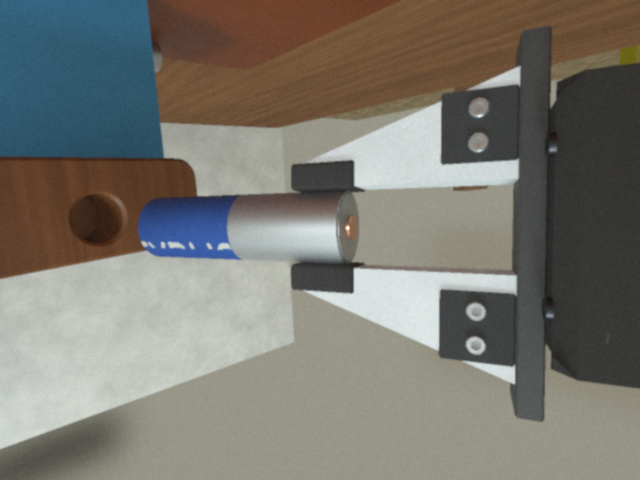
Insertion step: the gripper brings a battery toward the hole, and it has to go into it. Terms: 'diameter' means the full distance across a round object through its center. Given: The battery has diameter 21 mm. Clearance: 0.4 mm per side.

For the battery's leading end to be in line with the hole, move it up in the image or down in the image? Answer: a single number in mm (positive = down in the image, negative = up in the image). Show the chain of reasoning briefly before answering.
Tip at (161, 227), hole at (99, 218)
Gap along the axis ≈ 52.0 mm
Pushed straight in, it lands at (93, 222)
Its miss has a component of 3.8 px down in the image
Scale that way ≈ 2.29 px/mm
Offset = 3.8 / 2.29 = 1.7 mm
=> -1.7
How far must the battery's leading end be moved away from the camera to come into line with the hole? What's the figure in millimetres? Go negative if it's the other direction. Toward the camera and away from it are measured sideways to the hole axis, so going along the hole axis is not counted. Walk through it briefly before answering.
Tip at (161, 227), hole at (99, 218)
Gap along the axis ≈ 52.0 mm
Pushed straight in, it lands at (93, 222)
Its miss has a component of 6.5 px closer to the camera
Scale that way ≈ 2.42 px/mm
Offset = 6.5 / 2.42 = 2.7 mm
=> 2.7
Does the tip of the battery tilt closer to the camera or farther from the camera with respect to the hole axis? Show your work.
If it were straight, the battery would be seen about 32° from end-on
It's seen about 45° from end-on
Its rear end leans 45 - 32 = 13° farther from the camera, so its tip points closer to the camera
=> closer
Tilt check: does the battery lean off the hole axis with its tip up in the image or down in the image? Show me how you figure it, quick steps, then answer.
Tip at (161, 227)
50 mm back along its center line: (287, 227)
If it were straight, that would be at (263, 235)
The difference has a component of 9.5 px up in the image
At about 3.42 px/mm, that's 9.5 / 3.42 = 2.8 mm
Its rear end leans asin(2.8 / 50) = 3° that way, so its tip points down in the image
=> down
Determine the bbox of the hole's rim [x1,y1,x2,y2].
[72, 194, 124, 243]
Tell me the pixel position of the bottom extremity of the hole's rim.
(98, 243)
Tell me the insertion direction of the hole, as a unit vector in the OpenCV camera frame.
[-0.81, -0.06, 0.58]
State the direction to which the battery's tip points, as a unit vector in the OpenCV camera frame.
[-0.93, -0.01, 0.38]
